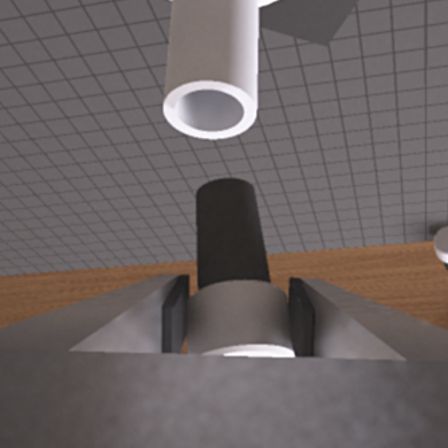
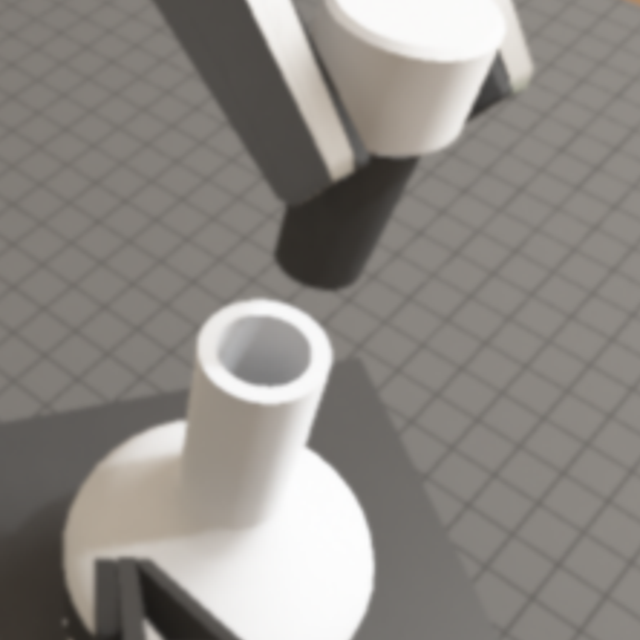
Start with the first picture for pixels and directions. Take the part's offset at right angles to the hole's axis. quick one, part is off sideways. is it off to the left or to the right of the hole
to the right

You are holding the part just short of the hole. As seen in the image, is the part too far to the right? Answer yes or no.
Yes

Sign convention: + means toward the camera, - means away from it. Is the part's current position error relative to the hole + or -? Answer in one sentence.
The error is -.

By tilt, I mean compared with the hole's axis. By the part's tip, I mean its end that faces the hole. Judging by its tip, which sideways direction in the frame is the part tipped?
Left

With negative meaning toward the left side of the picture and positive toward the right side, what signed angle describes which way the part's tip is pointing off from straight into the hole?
-7°
